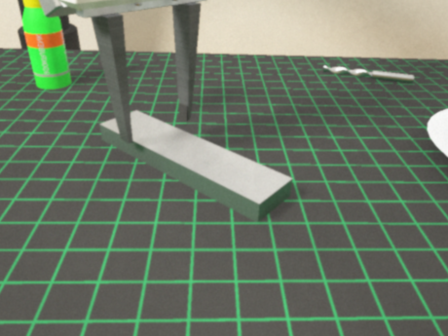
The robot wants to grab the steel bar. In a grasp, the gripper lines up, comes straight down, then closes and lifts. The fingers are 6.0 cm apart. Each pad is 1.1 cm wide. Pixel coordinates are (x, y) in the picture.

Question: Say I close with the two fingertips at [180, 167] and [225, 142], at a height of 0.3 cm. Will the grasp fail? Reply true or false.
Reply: true
